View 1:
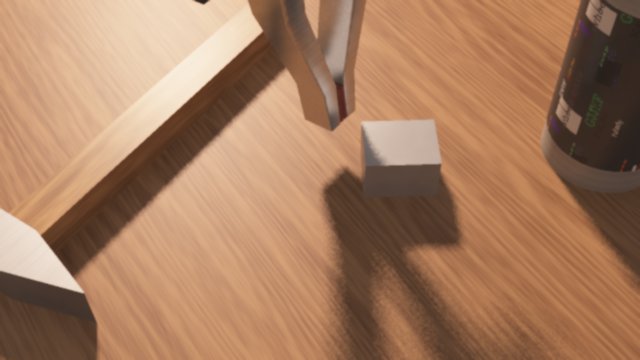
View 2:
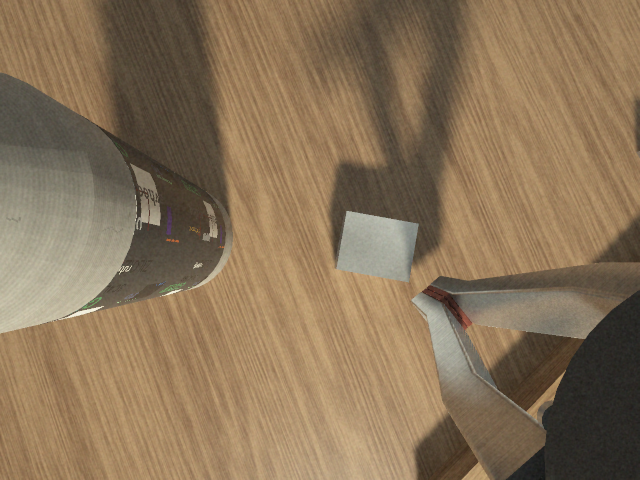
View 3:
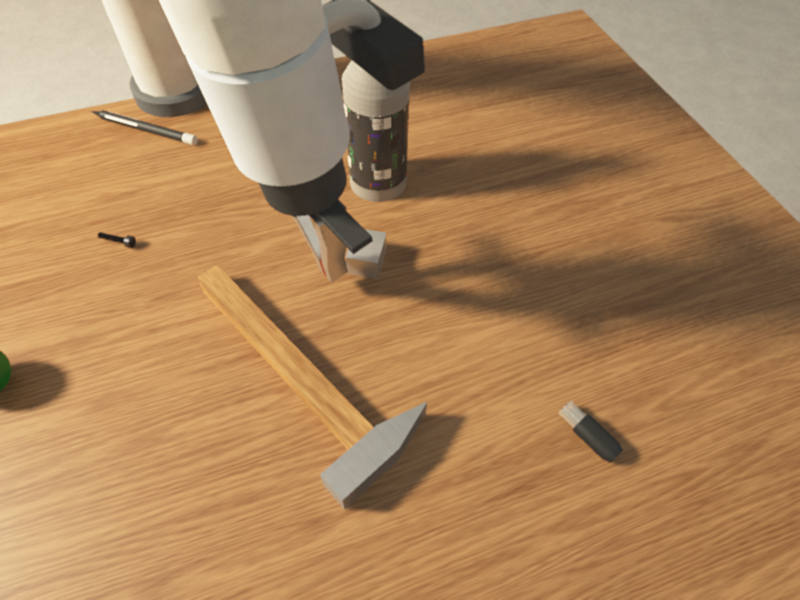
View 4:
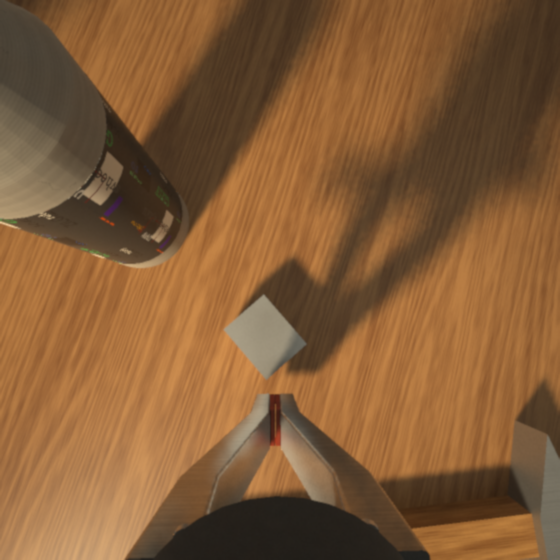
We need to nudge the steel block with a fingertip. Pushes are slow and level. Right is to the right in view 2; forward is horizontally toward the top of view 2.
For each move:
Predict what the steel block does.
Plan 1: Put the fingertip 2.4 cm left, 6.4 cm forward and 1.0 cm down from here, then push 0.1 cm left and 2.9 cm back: It slides along with almost no turn.
